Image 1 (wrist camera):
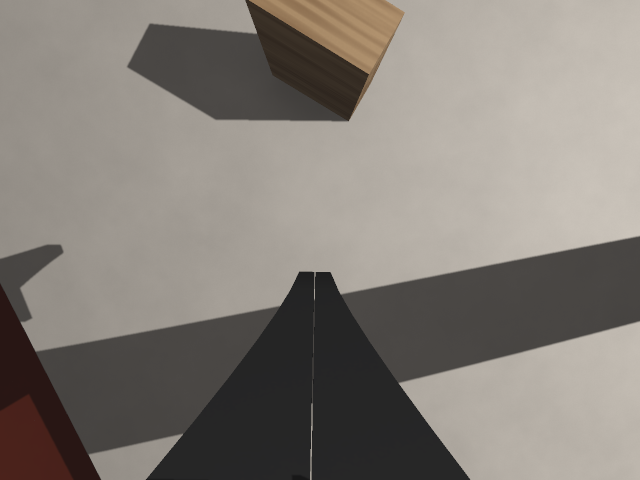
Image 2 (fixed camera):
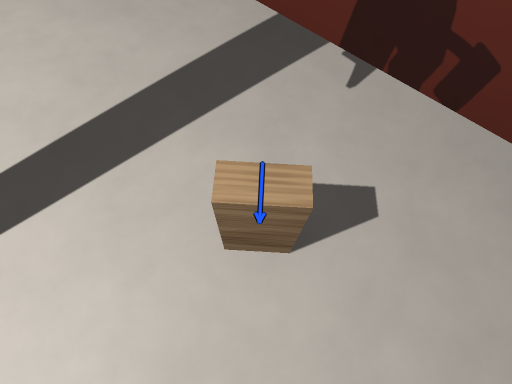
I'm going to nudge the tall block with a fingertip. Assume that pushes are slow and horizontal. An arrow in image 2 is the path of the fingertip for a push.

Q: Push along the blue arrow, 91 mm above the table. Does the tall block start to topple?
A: Yes.
